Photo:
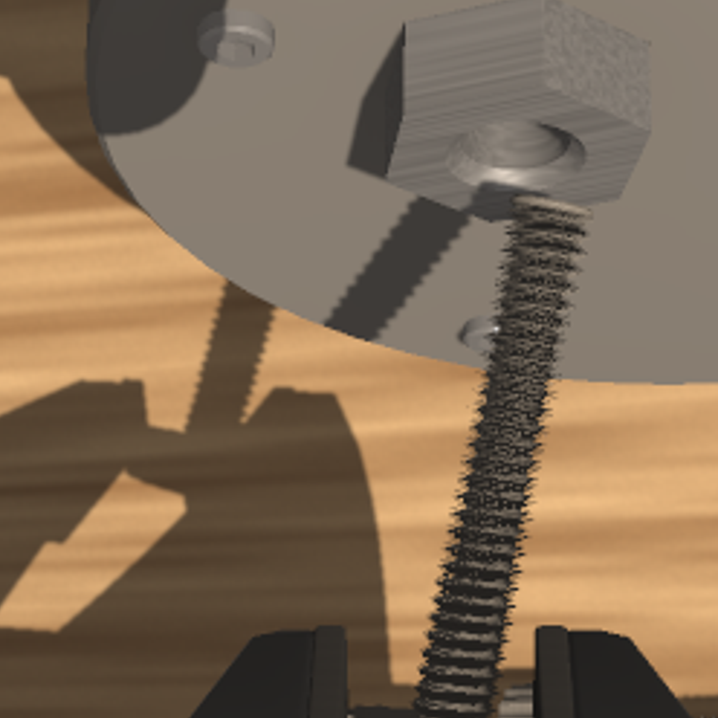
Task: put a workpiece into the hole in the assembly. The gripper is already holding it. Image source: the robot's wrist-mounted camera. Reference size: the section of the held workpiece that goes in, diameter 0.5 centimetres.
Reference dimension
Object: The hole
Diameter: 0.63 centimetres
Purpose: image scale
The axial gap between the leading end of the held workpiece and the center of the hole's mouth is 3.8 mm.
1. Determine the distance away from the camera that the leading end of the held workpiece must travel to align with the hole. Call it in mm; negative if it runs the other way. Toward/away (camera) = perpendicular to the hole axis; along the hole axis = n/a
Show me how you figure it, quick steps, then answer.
Tip at x=552, y=202, hole at x=515, y=157
Gap along the axis ≈ 3.8 mm
Pushed straight in, it lands at x=551, y=143
Its miss has a component of 13.5 px toward the camera
Scale that way ≈ 8.68 px/mm
Offset = 13.5 / 8.68 = 1.6 mm
=> 1.6

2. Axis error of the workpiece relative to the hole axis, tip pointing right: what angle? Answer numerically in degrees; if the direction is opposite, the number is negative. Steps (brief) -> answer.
Tip at x=552, y=202
20 mm back along its center line: x=483, y=551
If it were straight, that would be at x=559, y=538
The difference has a component of 76.6 px left
At about 18.21 px/mm, that's 76.6 / 18.21 = 4.2 mm
Its rear end leans asin(4.2 / 20) = 12° that way, so its tip points right
=> 12

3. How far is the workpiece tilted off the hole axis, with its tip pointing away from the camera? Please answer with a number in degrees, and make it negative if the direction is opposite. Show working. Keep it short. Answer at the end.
If it were straight, the workpiece would be seen about 62° from end-on
It's seen about 85° from end-on
Its rear end leans 85 - 62 = 23° away from the camera, so its tip points toward the camera
=> -23

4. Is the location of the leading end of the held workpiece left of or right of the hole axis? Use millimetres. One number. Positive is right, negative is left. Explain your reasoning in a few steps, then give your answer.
Tip at x=552, y=202, hole at x=515, y=157
Gap along the axis ≈ 3.8 mm
Pushed straight in, it lands at x=551, y=143
Its miss has a component of 36.3 px right
Scale that way ≈ 17.55 px/mm
Offset = 36.3 / 17.55 = 2.1 mm
=> 2.1
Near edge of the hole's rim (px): x=514, y=130
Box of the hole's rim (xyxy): [461, 130, 570, 183]
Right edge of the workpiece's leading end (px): x=595, y=211
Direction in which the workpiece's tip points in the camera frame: [0.19, -0.98, -0.06]
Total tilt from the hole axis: 26°
